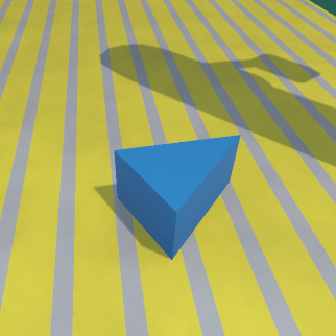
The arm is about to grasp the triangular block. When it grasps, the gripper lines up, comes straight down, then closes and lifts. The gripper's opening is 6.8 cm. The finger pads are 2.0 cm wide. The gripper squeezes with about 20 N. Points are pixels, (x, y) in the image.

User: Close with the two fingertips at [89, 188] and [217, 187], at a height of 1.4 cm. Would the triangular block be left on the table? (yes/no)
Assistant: yes
